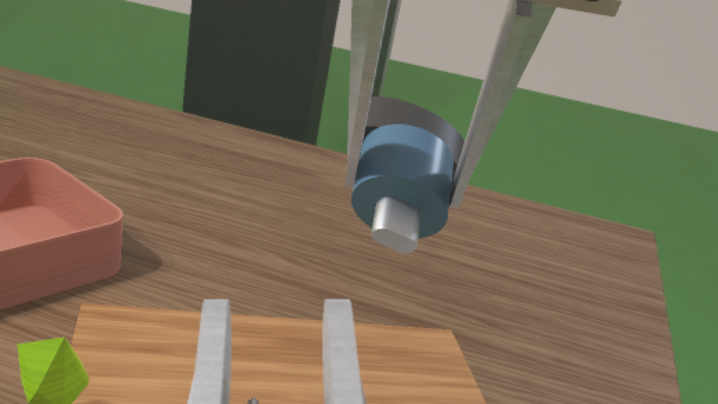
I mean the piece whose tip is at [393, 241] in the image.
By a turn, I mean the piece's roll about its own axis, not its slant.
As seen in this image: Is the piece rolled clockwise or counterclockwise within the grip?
clockwise
